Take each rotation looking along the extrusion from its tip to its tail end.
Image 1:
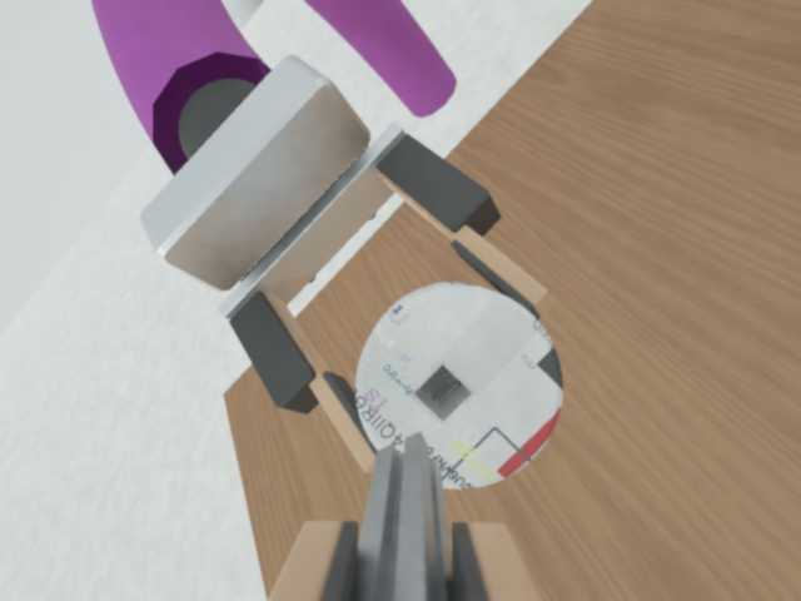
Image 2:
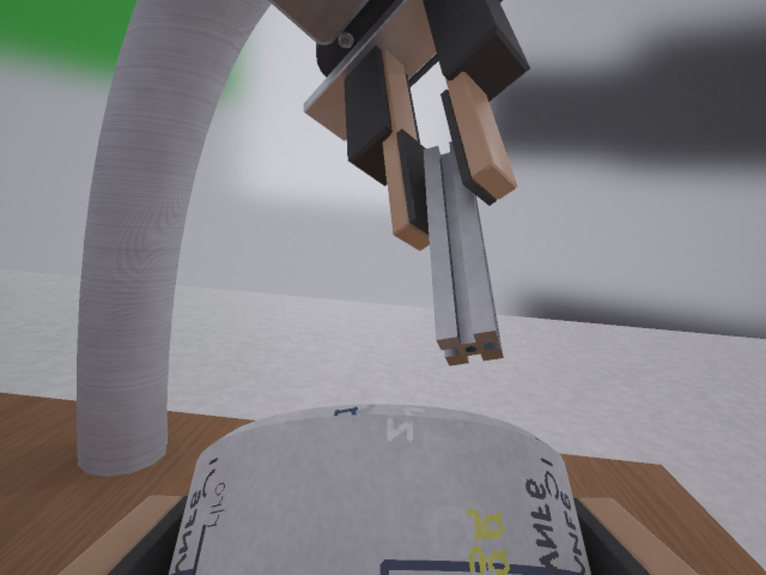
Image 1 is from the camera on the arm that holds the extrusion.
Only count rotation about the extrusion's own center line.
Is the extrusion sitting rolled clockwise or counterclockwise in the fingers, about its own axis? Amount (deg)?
26° clockwise
